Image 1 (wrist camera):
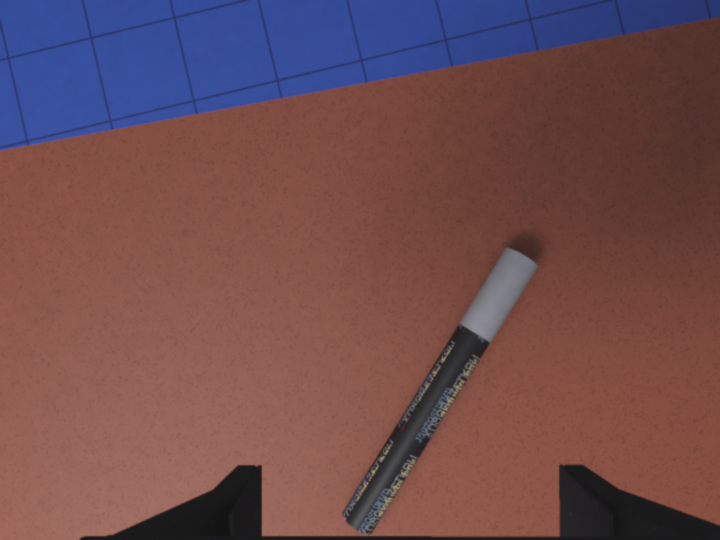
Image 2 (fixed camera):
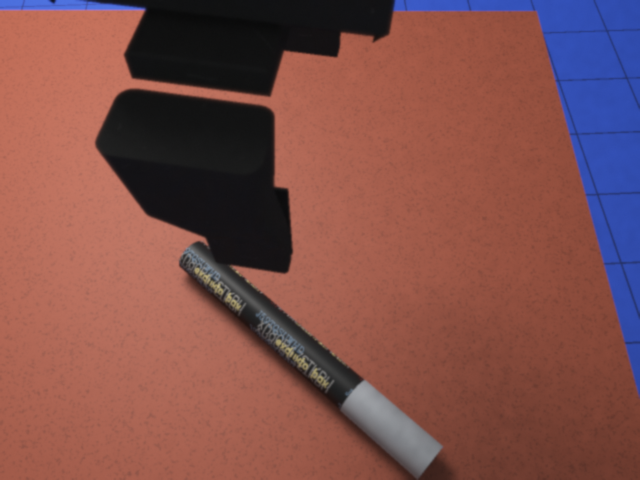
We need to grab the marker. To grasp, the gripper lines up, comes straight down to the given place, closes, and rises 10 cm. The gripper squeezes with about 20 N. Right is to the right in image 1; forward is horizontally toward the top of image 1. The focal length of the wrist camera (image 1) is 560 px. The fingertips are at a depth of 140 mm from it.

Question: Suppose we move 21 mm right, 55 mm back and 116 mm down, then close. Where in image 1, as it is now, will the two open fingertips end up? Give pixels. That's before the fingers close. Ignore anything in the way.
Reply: (356, 523) and (519, 523)

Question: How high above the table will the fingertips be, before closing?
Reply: 4 mm

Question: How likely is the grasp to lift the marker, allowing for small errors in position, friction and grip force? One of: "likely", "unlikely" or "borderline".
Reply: unlikely

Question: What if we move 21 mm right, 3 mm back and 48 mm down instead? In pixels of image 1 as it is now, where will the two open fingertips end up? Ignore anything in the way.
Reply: (352, 456) and (574, 455)

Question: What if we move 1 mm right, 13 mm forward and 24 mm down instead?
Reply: (282, 426) and (535, 425)
